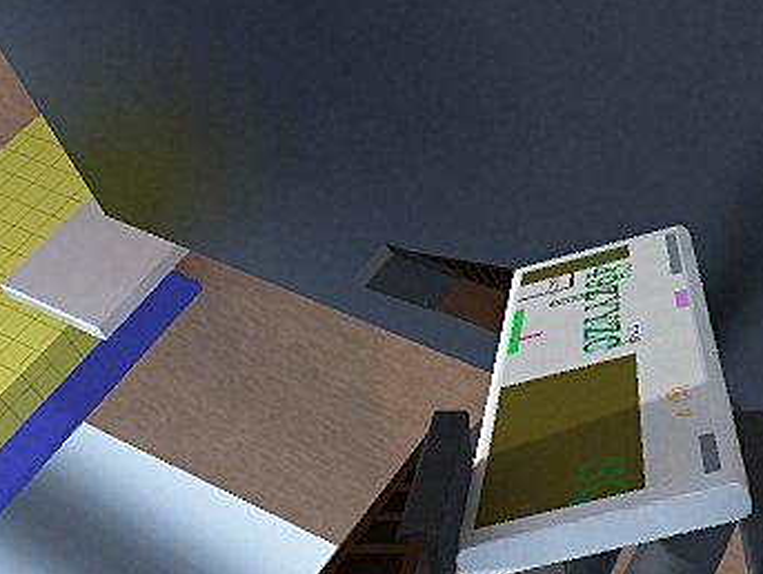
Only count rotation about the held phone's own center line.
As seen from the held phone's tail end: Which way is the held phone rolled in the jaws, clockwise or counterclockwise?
counterclockwise

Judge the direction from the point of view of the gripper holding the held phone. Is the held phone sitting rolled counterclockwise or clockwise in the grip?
counterclockwise
